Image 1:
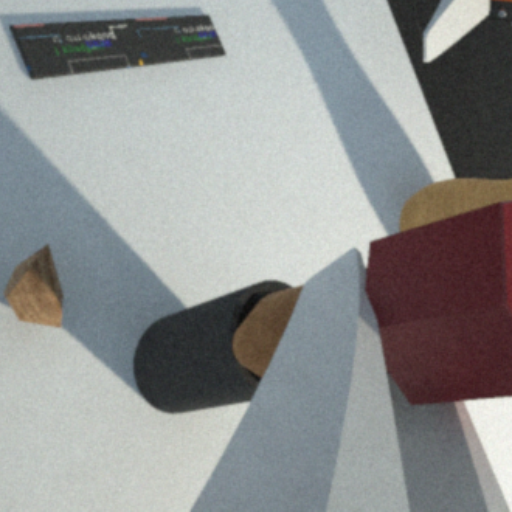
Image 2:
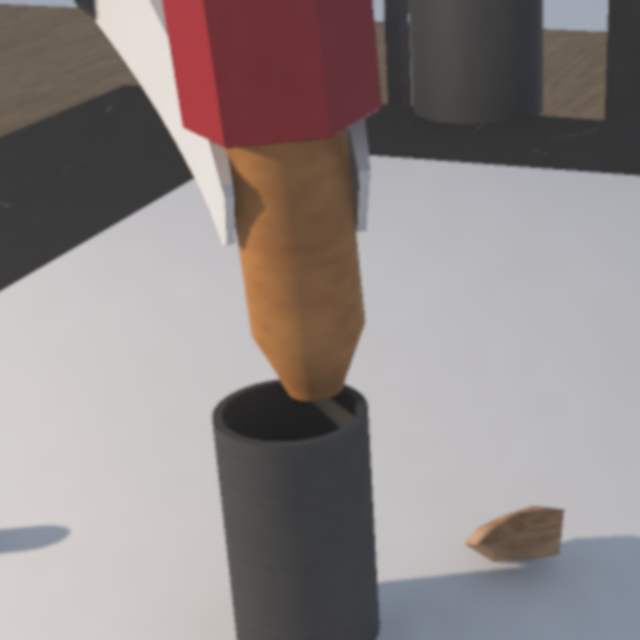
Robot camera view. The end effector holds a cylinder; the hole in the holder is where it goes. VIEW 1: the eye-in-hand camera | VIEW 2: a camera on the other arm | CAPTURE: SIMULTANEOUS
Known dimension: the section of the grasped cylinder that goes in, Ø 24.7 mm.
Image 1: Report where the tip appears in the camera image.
(249, 345)

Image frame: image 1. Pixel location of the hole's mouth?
(277, 335)

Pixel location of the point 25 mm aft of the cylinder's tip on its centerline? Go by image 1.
(310, 332)

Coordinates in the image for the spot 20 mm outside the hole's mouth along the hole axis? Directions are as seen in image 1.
(322, 323)

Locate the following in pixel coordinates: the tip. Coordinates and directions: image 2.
(316, 388)

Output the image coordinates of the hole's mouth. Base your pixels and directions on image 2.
(289, 410)

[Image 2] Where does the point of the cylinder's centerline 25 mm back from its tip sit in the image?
(302, 281)

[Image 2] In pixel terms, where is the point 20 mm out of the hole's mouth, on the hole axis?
(282, 323)

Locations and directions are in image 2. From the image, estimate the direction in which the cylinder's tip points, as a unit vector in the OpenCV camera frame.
[0.11, 0.86, 0.50]

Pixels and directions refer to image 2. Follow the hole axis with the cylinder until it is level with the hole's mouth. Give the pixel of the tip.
(316, 390)

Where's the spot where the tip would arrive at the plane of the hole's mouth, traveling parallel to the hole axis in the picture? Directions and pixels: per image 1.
(248, 345)

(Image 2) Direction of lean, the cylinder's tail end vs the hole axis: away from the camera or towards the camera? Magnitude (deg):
0.2° towards

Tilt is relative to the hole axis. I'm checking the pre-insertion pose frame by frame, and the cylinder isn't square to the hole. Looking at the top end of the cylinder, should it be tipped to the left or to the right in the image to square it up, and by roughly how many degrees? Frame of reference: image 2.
To the right, about 2.8°

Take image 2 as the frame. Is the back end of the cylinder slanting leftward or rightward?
It slants leftward.

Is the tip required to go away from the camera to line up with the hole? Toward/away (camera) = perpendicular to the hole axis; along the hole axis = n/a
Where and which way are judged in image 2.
no

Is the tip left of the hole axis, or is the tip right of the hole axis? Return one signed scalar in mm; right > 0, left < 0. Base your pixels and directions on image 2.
6.0
